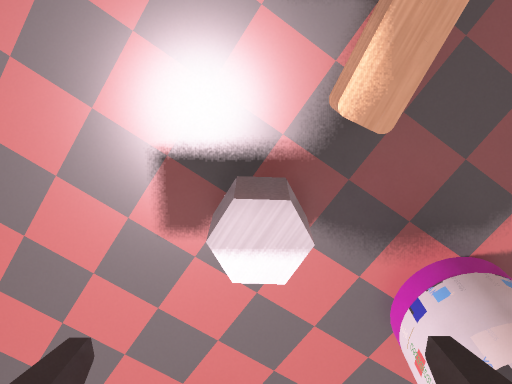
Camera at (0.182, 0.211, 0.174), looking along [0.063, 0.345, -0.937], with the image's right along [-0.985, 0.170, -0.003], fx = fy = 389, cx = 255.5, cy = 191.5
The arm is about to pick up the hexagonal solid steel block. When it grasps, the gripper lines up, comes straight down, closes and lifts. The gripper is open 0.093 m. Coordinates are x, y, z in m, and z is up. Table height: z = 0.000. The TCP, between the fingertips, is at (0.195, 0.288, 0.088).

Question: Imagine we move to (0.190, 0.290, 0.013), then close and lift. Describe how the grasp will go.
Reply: It's held firmly, and lifts cleanly.

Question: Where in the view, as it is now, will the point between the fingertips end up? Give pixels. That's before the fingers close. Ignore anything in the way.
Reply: (269, 229)
